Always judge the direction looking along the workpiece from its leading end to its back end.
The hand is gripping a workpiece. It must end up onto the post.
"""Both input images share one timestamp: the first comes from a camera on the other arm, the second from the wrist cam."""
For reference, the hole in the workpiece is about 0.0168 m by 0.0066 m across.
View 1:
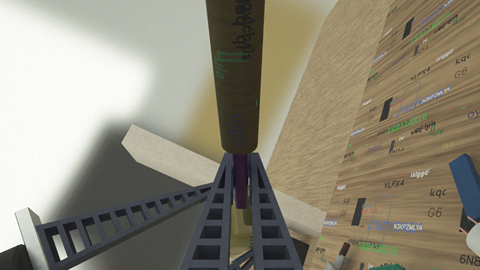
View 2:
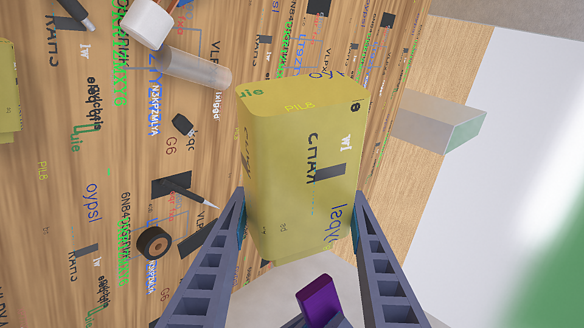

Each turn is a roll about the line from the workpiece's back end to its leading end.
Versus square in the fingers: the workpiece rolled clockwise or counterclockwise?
clockwise
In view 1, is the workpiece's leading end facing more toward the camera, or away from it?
toward
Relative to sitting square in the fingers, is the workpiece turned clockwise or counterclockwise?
clockwise
